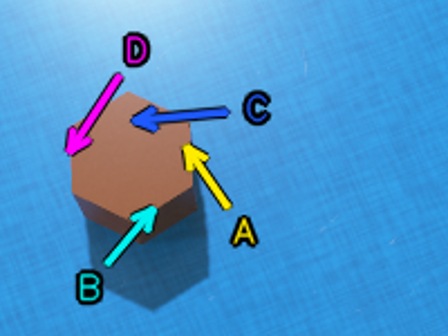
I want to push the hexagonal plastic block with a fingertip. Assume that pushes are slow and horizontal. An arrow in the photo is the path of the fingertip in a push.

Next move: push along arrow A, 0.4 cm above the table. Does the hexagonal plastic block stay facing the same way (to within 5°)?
No.
